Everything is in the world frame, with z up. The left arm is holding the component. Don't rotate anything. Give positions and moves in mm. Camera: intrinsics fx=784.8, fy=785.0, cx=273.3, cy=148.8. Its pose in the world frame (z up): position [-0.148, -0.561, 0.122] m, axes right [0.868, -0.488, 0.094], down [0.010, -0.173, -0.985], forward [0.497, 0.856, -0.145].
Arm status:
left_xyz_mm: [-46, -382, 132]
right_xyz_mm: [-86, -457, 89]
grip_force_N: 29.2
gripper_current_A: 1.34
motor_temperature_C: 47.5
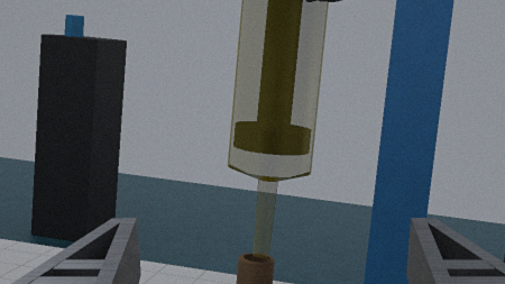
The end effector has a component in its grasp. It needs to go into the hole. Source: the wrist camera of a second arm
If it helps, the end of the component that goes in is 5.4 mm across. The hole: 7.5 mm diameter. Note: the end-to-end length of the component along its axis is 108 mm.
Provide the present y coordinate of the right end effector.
-457
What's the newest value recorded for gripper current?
1.34 A
